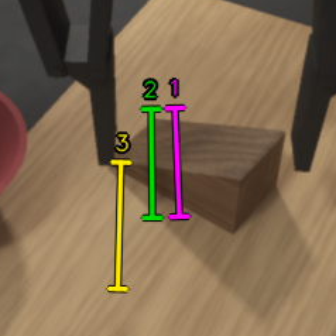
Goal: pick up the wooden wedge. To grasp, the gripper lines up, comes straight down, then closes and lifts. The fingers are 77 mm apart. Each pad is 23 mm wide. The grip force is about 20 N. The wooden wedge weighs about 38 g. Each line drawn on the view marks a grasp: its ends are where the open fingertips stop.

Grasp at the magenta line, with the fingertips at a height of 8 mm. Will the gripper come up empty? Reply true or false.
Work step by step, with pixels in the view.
Open fingertips: (175, 108) and (179, 216)
Way in: clear.
The fingers overlap it by 22 mm from their tips.
They meet a corner or a slope.
That's too steep for friction to hold.
Answer: true
